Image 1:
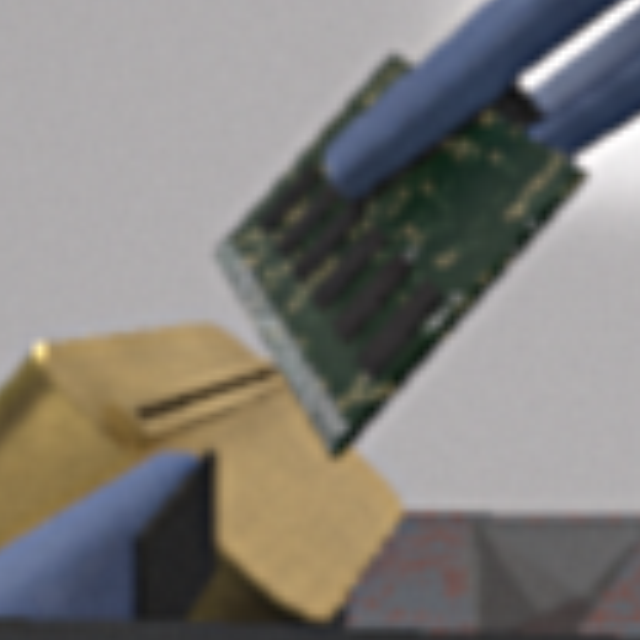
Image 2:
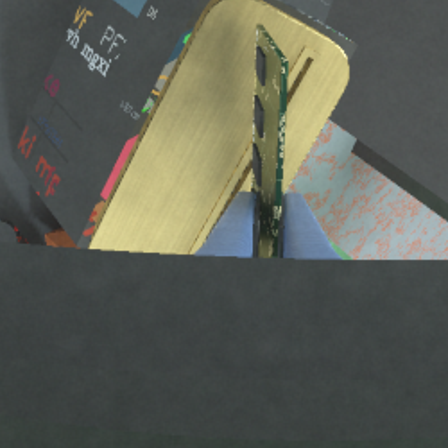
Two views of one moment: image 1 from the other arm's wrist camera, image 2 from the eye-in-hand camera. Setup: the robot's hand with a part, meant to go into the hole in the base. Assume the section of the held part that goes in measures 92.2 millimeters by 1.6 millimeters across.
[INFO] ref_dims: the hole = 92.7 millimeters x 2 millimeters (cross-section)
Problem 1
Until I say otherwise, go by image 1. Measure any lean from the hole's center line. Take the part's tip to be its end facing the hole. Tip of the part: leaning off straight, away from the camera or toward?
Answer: Toward
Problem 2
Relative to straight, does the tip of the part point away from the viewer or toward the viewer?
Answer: toward
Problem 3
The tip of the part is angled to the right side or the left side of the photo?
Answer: It is angled to the right side.
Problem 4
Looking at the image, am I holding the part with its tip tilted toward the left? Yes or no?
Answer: No
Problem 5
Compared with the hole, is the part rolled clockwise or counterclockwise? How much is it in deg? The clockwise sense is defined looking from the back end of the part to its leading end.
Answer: 27.0° counterclockwise
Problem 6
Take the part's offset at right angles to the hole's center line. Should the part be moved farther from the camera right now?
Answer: Yes
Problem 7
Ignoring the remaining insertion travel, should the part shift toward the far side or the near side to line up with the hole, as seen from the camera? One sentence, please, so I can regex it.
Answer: It should shift toward the far side.
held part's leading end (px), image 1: (264, 339)
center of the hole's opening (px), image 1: (219, 388)
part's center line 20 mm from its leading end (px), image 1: (353, 239)
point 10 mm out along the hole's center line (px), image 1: (264, 342)
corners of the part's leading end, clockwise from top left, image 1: (214, 256), (221, 262), (333, 455), (323, 448)
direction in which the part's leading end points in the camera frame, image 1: [-0.66, 0.75, -0.01]
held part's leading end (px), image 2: (253, 173)
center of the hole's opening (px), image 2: (240, 181)
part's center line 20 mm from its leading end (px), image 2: (261, 202)
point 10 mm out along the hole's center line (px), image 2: (243, 193)
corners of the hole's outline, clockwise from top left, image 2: (305, 61), (310, 64), (183, 287), (178, 285)
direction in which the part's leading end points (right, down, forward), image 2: [-0.13, -0.32, 0.94]
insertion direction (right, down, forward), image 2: [-0.11, -0.28, 0.95]
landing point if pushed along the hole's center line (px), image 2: (250, 161)
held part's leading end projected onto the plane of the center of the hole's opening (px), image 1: (211, 395)
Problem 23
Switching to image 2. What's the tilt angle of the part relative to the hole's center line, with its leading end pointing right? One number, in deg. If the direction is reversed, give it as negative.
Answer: -0.6
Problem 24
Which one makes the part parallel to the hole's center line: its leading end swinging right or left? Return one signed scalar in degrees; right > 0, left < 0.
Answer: 0.6
